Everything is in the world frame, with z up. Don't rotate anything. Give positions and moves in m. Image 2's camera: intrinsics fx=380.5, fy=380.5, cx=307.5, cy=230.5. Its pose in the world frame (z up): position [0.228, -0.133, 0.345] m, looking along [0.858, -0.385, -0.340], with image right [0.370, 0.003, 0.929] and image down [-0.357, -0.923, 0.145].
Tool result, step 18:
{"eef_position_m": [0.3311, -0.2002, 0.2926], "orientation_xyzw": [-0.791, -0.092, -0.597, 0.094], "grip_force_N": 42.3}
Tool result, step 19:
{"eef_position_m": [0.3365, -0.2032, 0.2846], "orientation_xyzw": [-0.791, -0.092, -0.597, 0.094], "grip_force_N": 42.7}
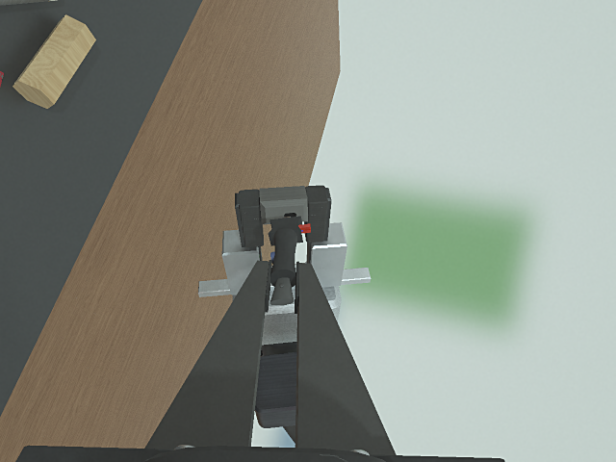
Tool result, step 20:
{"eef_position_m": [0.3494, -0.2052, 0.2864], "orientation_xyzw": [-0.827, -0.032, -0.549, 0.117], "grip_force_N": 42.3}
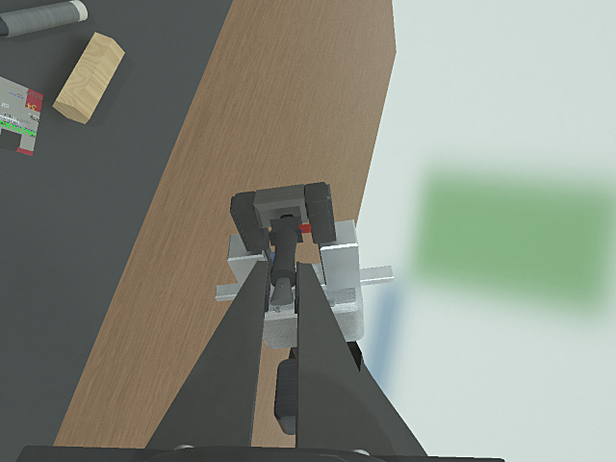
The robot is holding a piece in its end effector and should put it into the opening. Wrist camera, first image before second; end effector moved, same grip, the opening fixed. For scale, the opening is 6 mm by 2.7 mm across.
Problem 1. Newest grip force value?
42.3 N
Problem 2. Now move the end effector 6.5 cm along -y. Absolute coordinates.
[0.3494, -0.2702, 0.2864]
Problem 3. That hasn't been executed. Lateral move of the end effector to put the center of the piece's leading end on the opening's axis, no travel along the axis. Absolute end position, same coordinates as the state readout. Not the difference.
[0.3494, -0.2052, 0.2864]
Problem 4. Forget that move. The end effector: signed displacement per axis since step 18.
[0.0183, -0.0050, -0.0062]
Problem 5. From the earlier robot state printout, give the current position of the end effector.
[0.3494, -0.2052, 0.2864]
